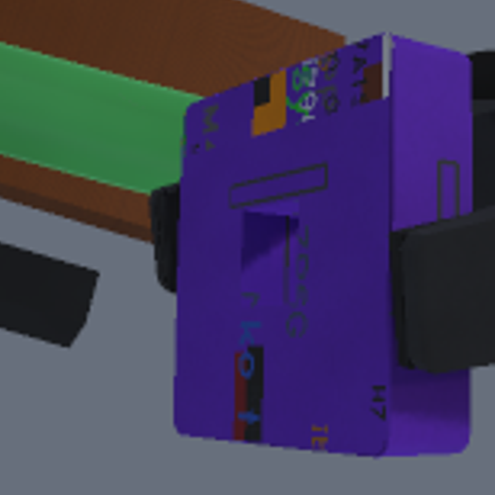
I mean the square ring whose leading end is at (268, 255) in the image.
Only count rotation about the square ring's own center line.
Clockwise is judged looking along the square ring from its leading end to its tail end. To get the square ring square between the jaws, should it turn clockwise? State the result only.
Yes
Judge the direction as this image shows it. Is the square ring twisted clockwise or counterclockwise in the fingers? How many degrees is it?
11.4° counterclockwise
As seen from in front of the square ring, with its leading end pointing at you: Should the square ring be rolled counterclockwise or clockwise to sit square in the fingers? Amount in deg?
11.4° clockwise
